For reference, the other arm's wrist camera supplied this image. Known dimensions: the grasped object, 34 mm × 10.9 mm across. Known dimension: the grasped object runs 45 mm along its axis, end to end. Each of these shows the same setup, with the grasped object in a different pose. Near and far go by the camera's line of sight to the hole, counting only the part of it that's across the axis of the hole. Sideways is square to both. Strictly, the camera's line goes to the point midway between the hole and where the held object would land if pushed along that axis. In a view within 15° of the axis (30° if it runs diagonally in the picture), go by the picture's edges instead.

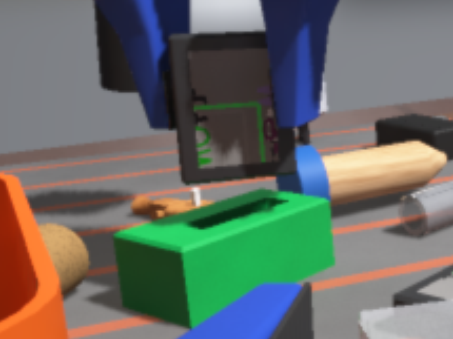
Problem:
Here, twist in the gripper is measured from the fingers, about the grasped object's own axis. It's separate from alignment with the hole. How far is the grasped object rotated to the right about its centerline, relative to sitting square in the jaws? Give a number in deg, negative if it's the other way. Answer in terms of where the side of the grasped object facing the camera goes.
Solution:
29
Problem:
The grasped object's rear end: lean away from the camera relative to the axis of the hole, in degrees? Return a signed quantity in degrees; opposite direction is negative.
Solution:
1
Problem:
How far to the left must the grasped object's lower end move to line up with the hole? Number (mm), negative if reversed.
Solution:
2
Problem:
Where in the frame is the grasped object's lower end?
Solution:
(240, 177)
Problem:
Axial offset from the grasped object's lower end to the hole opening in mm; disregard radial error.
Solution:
13 mm

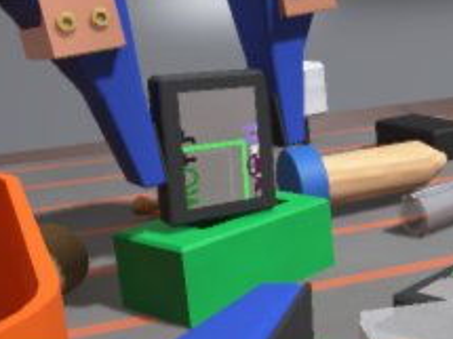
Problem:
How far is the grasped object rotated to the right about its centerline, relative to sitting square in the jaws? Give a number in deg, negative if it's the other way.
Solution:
0
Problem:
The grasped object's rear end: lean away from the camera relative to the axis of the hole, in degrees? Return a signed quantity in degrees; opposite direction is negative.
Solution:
1
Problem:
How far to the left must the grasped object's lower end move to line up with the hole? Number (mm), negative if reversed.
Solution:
-5
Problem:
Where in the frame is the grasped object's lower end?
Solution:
(220, 215)
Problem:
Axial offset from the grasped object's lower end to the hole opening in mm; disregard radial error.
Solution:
1 mm

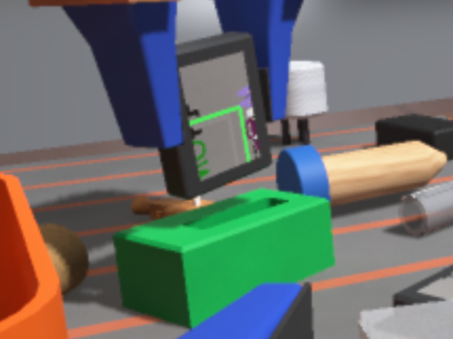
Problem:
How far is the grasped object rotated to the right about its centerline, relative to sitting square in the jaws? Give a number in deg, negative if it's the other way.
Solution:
-8
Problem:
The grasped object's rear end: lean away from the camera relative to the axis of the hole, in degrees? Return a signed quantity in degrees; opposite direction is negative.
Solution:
-6
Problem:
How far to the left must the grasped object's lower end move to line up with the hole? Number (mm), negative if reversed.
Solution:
-3
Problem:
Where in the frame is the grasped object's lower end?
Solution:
(222, 180)
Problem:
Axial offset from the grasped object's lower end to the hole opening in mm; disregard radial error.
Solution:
11 mm
